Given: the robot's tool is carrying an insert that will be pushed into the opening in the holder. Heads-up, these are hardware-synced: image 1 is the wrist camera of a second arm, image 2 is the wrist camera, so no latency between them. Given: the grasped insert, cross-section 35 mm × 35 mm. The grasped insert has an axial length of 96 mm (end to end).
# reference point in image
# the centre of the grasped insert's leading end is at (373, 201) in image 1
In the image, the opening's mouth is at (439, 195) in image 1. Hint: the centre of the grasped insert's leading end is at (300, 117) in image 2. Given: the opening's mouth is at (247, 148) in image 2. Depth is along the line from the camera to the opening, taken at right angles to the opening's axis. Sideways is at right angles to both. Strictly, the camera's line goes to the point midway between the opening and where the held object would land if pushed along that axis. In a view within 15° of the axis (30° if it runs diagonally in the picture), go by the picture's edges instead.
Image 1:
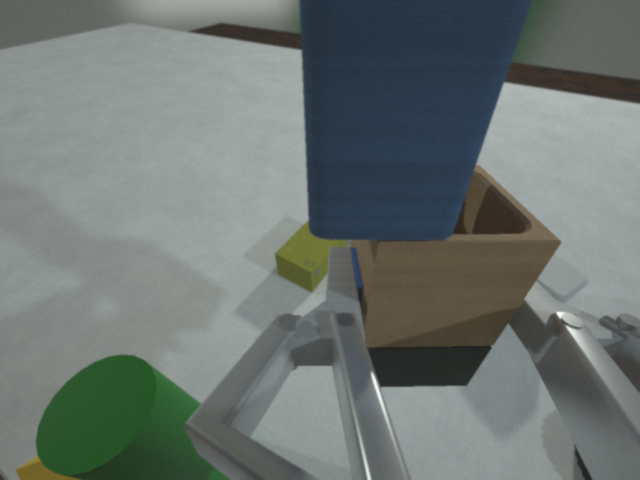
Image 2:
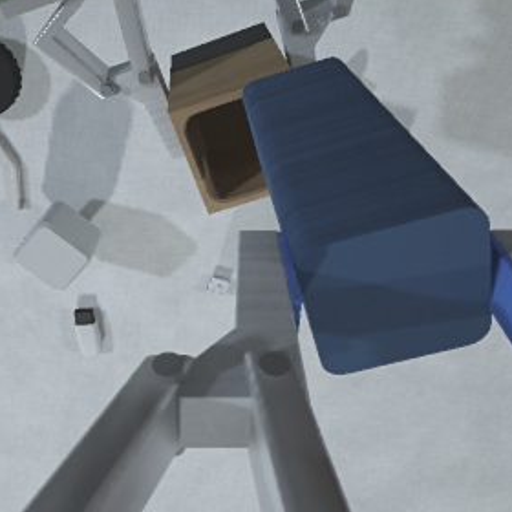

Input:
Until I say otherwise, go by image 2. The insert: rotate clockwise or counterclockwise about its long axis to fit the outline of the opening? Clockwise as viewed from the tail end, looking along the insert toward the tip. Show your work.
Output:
Across its tip, its midline runs from (251, 132) to (350, 102)
Matched to the opening, that would run from (252, 133) to (350, 100)
So it's rolled about 2° clockwise
Final answer: Counterclockwise
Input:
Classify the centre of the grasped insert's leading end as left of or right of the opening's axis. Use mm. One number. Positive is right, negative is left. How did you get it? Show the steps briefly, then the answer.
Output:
Tip at (300, 117), opening at (247, 148)
Gap along the axis ≈ 1.5 mm
Pushed straight in, it lands at (299, 115)
Its miss has a component of 60.6 px right
Scale that way ≈ 2.87 px/mm
Offset = 60.6 / 2.87 = 21.1 mm
Final answer: 21.1
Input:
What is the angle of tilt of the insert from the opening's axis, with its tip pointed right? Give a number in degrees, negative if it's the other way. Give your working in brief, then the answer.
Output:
Tip at (300, 117)
50 mm back along its center line: (337, 186)
If it were straight, that would be at (335, 186)
The difference has a component of 2.1 px right
At about 3.86 px/mm, that's 2.1 / 3.86 = 0.5 mm
Its tail end leans asin(0.5 / 50) = 1° that way, so its tip points left
Final answer: -1
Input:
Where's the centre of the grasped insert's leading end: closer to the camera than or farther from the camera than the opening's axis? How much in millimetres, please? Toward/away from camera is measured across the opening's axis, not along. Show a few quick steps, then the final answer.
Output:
Image 2: tip at (300, 117), opening at (247, 148)
Image 1: tip at (373, 201), opening at (439, 195)
Let g be the gap along the axis, d the offset away from image 2's camera, and s the offset to the right in image 2
s ≈ 21.1 mm
In image 2 it looks -5.8 mm out along the axis: 0.43 g + 0.9 d - 0.11 s = -5.8
In image 1 it looks -5.1 mm out along the axis: 0.89 g + 0.4 d - 0.22 s = -5.1
Solving: g = 1.6 mm, d = -4.6 mm
Final answer: Closer, 4.6 mm
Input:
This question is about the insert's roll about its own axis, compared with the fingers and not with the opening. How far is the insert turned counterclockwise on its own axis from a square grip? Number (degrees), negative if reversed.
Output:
17
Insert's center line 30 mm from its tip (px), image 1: (388, 80)
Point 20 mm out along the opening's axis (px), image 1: (459, 126)
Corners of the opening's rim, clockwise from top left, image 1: (369, 169), (473, 169), (537, 231), (391, 232)
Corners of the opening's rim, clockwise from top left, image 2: (181, 119), (283, 84), (308, 175), (214, 204)
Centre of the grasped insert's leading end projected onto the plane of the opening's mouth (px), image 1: (372, 205)
